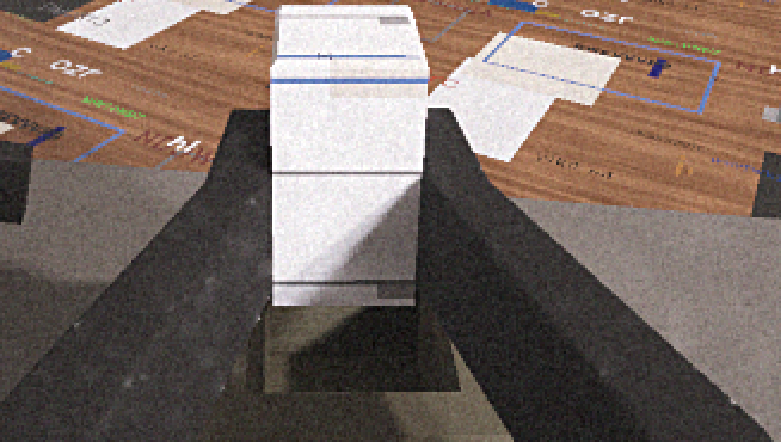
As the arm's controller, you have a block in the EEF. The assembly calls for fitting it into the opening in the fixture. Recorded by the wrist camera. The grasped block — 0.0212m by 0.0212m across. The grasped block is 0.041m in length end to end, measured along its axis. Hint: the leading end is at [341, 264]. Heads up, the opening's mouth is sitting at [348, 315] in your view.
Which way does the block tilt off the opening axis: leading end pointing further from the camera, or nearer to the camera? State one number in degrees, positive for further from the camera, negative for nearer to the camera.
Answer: 0.2
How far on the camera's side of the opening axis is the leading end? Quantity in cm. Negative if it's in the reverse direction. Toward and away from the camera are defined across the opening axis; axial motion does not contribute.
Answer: 0.14
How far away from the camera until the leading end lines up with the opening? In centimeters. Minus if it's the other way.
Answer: 0.14
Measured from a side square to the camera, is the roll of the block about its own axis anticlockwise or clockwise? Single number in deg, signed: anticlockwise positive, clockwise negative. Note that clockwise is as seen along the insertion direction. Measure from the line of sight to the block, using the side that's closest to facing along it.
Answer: 3.0
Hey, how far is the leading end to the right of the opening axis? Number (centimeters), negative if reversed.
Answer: -0.13
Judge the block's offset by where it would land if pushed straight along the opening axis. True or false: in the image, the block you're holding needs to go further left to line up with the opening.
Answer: False
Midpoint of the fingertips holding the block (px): [341, 161]
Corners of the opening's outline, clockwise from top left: [266, 260], [422, 259], [446, 381], [258, 382]
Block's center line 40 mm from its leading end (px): [346, 40]
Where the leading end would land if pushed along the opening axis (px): [340, 321]
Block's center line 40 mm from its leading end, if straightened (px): [344, 39]
